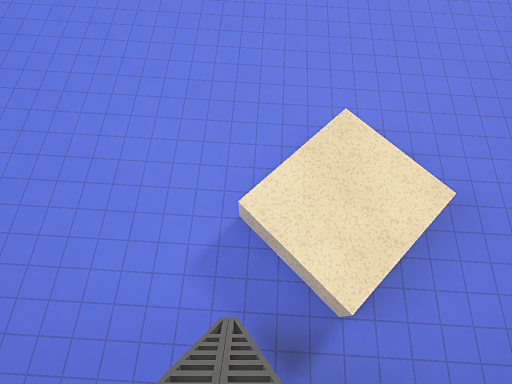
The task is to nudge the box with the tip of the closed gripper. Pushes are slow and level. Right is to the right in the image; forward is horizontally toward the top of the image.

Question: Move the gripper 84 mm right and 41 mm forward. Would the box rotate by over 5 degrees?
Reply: Yes

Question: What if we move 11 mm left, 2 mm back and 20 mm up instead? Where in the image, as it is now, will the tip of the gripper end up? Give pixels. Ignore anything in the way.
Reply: [201, 337]

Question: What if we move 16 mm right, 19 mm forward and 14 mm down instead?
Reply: [260, 295]
